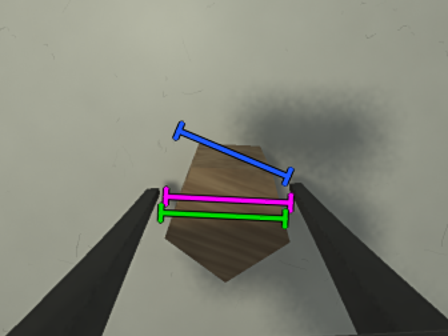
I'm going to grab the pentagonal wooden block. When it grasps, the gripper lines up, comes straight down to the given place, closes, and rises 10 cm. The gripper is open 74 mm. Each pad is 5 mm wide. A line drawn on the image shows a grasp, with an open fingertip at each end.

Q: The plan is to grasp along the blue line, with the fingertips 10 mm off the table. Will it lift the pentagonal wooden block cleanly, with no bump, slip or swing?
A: No.
